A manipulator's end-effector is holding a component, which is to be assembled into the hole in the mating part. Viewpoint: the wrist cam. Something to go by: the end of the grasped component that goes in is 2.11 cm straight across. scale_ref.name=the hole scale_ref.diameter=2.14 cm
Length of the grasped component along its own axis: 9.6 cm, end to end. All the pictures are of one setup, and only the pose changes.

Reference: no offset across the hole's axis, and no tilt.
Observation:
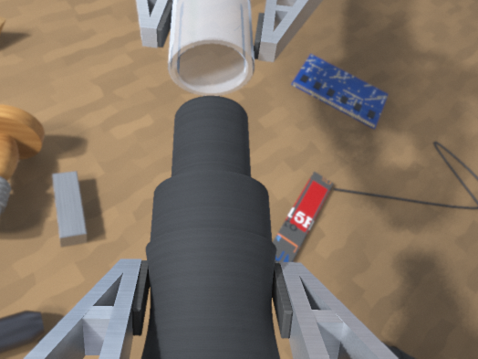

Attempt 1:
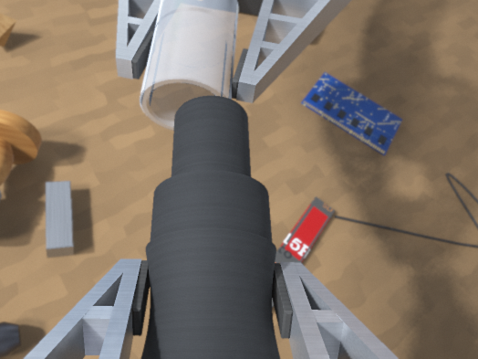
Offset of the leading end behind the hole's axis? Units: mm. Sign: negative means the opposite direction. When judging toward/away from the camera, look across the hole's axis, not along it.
-1.2
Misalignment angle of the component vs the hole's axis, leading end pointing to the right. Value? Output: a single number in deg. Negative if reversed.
-5
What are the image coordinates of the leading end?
[211, 117]
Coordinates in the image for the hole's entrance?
[184, 108]

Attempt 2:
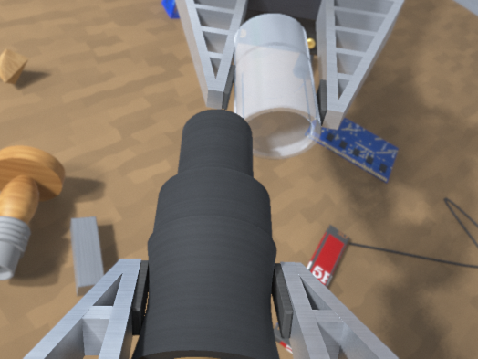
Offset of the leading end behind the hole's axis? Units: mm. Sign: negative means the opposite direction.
-5.2
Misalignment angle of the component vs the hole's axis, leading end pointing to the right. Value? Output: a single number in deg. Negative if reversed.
1
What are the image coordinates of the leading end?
[217, 133]
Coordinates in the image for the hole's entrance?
[277, 135]

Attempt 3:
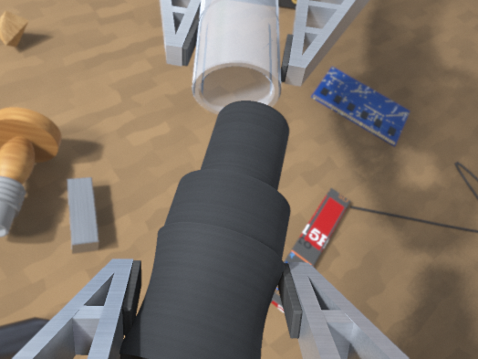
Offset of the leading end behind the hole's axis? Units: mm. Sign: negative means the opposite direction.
0.7
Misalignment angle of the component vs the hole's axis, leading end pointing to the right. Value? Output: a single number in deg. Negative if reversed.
12
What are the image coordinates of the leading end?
[253, 123]
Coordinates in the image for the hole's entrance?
[236, 92]

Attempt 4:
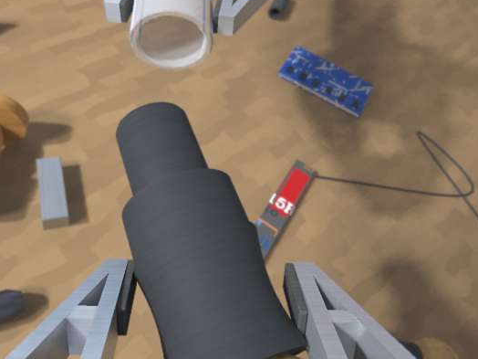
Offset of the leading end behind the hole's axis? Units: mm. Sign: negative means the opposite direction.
1.8
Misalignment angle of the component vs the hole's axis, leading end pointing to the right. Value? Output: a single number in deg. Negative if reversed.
-20
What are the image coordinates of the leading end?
[151, 125]
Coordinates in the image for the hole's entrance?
[171, 43]

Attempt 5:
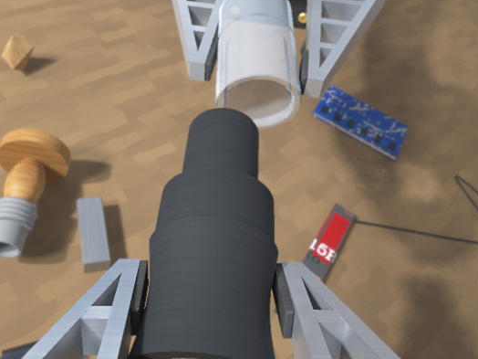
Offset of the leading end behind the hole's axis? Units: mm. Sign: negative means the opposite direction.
-0.9
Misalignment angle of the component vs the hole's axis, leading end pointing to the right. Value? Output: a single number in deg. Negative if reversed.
3
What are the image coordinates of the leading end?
[223, 131]
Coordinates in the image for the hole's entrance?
[258, 104]

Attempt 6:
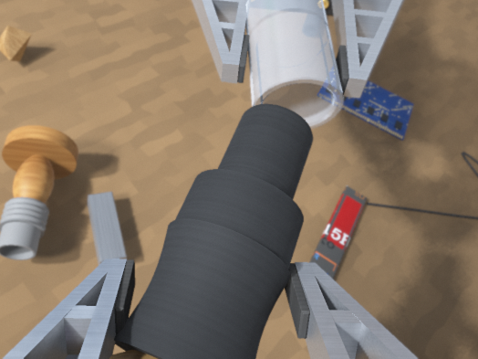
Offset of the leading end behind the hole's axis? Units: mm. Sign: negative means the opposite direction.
-3.2
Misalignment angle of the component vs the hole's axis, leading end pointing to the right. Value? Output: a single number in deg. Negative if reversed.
22
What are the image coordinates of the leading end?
[277, 128]
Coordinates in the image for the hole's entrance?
[297, 107]

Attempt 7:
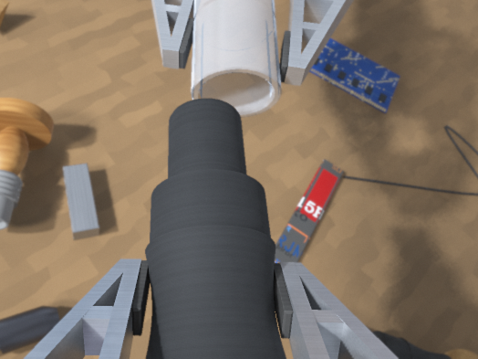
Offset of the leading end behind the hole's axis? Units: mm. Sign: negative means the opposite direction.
0.5
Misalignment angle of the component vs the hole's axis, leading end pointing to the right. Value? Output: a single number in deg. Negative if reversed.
-3
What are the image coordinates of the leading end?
[204, 120]
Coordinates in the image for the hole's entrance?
[236, 95]
